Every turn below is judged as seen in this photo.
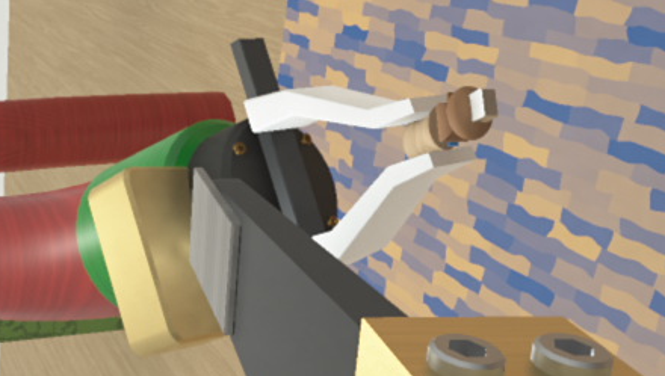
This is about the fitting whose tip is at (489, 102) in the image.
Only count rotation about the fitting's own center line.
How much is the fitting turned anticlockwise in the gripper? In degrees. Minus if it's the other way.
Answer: -15

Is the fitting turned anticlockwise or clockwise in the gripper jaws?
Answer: Clockwise
